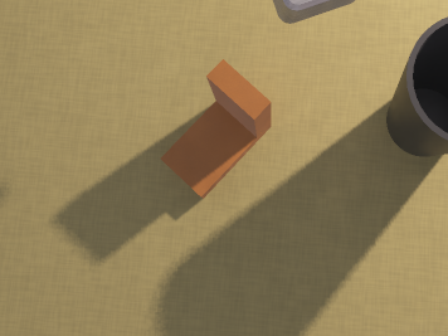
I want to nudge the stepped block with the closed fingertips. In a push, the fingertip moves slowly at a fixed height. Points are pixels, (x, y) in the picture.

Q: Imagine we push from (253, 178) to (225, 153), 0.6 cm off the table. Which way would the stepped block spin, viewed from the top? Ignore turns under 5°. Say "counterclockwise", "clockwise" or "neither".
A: clockwise
